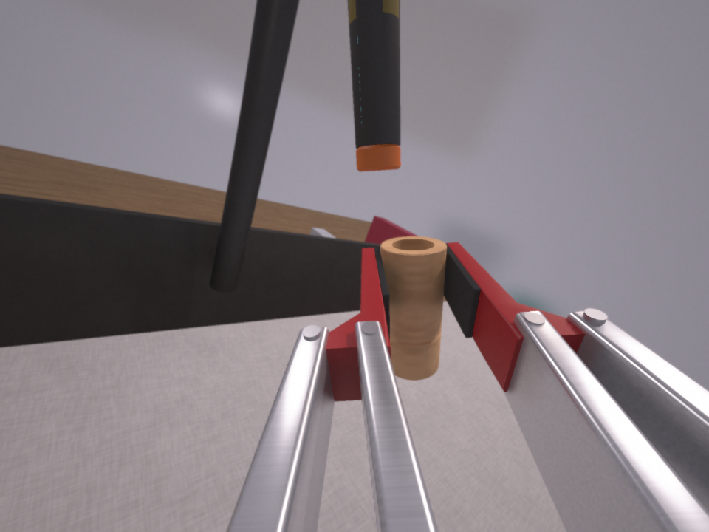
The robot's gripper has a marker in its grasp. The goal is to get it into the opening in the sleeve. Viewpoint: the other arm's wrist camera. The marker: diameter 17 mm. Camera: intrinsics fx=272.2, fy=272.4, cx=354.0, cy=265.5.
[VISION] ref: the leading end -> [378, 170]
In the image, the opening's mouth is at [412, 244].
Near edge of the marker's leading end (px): [377, 170]
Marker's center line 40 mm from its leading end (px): [374, 46]
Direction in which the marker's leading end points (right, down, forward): [0.06, 0.95, 0.32]
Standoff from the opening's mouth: 29.8 mm
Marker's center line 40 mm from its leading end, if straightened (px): [375, 44]
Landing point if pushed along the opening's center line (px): [380, 244]
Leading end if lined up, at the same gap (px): [414, 168]

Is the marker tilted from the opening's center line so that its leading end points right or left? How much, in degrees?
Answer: Right, 1°
